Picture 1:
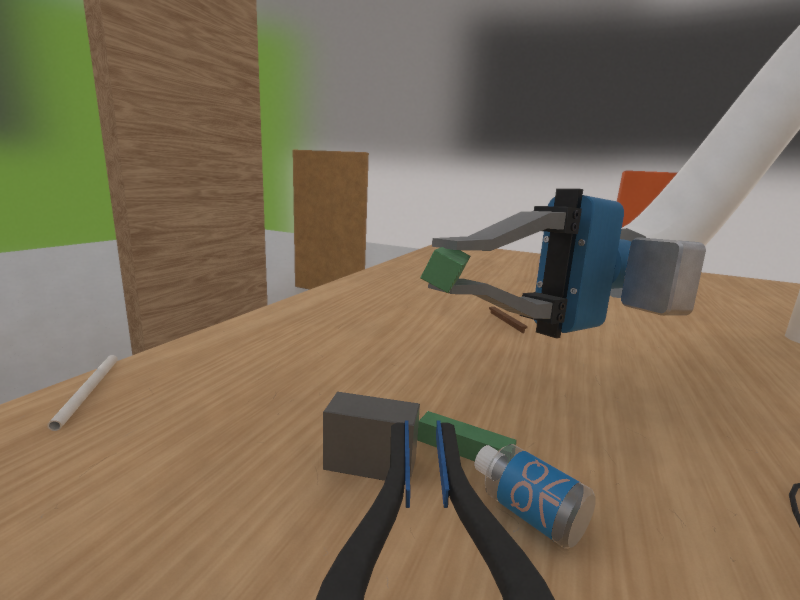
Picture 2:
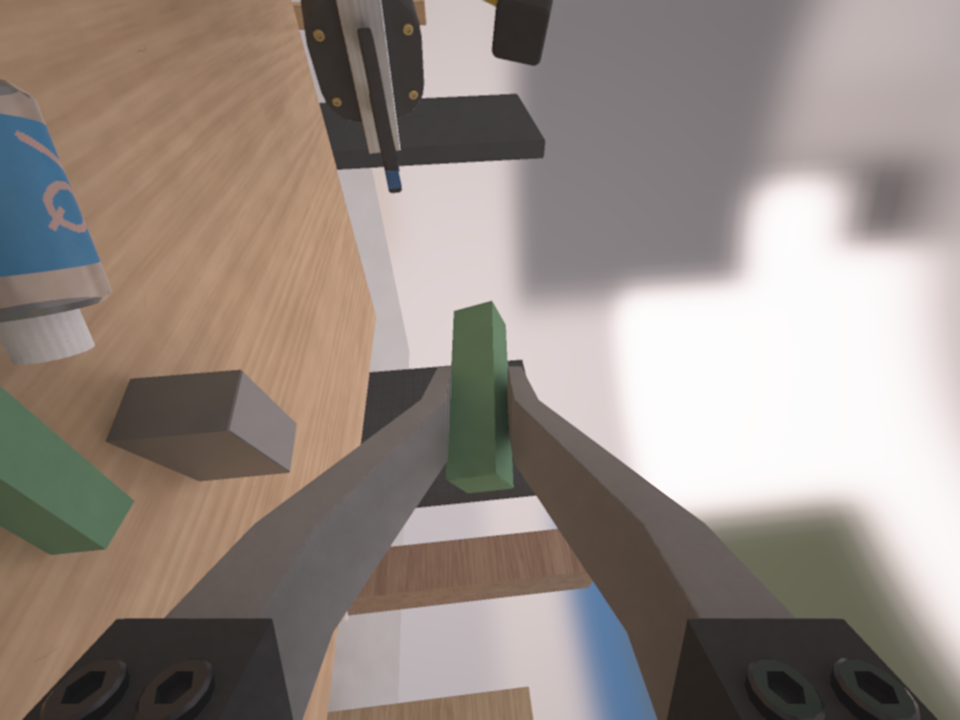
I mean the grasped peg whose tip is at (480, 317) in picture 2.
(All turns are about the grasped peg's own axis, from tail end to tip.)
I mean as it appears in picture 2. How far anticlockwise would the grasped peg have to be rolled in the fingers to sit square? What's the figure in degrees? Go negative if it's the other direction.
-22
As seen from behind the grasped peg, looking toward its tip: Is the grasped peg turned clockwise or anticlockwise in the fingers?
Anticlockwise
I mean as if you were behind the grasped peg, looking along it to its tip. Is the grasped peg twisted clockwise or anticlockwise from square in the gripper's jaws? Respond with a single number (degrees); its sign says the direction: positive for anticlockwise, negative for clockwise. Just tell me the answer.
22
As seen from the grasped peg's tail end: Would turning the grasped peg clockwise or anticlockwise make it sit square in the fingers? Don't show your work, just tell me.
Clockwise
